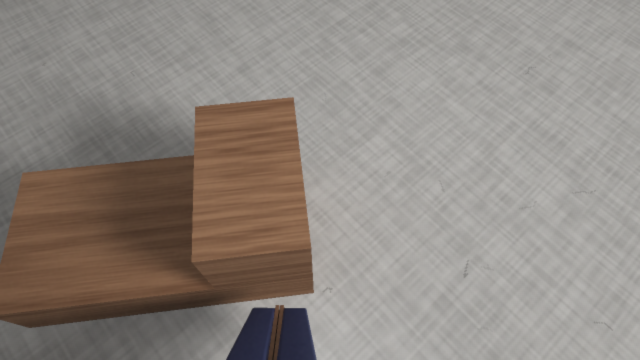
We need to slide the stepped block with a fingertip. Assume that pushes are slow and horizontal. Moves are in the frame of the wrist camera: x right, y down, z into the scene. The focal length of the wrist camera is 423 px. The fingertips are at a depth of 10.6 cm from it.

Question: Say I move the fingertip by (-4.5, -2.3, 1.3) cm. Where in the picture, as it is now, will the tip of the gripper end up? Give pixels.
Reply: (126, 224)

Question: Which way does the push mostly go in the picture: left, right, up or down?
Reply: left

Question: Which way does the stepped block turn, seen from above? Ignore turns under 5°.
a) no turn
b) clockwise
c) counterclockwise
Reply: b
